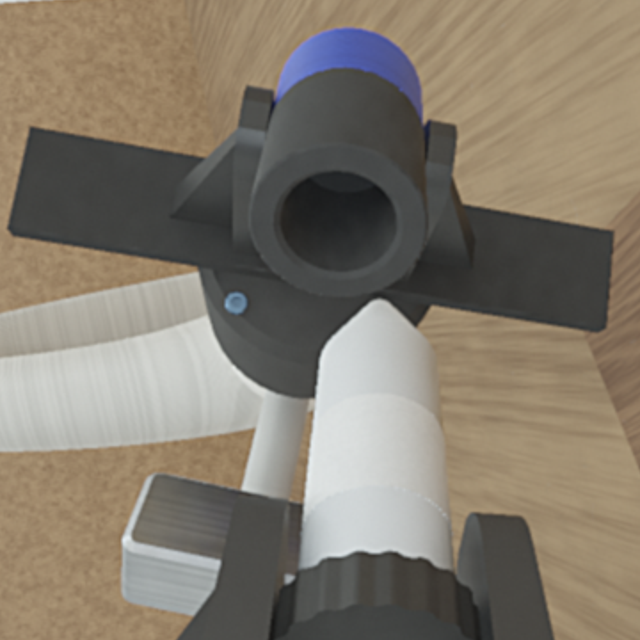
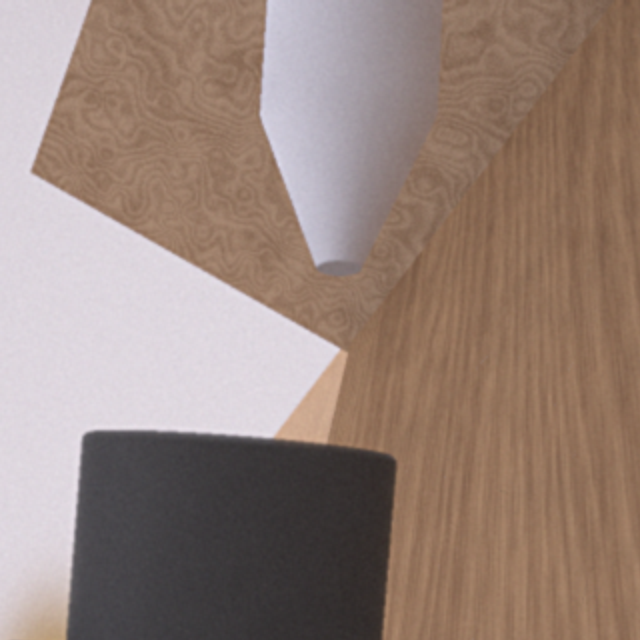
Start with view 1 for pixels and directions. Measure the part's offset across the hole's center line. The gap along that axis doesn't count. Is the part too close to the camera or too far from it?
Too far
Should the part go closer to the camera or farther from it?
Closer
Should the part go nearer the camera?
Yes
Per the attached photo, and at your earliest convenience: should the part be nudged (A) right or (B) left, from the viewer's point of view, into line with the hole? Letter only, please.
B
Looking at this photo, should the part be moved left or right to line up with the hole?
It should be moved left.
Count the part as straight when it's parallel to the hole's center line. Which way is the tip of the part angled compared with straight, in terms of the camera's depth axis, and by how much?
Away from the camera, 5.7°
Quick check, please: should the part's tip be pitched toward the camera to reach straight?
Yes
